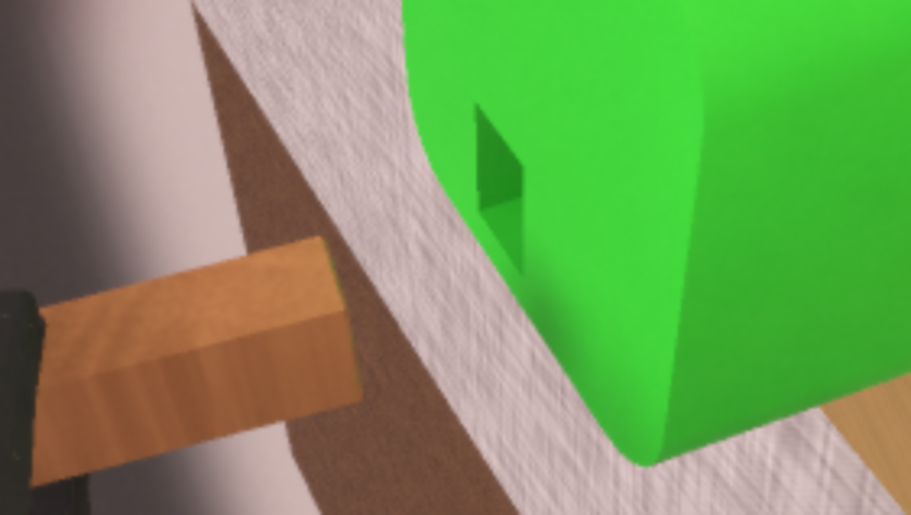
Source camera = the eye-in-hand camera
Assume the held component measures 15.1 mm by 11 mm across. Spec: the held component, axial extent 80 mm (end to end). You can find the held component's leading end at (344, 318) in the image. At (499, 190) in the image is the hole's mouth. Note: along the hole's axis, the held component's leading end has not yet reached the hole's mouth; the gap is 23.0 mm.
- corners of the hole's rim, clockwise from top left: (475, 100), (524, 167), (523, 278), (477, 211)
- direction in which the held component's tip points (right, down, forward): [0.97, -0.25, 0.01]
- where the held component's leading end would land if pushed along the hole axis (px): (541, 252)

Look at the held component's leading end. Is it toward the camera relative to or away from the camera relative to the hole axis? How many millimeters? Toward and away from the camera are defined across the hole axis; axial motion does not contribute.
toward, 7 mm

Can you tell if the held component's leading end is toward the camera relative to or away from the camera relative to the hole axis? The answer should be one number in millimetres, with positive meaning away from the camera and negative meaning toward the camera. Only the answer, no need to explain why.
-7

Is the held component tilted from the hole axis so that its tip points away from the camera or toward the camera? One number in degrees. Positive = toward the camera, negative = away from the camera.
6.8

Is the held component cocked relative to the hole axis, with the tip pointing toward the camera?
yes

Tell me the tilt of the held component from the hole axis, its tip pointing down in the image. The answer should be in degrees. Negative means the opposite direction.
3.8

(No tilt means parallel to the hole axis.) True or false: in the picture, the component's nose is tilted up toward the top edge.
False
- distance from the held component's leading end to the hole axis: 11 mm
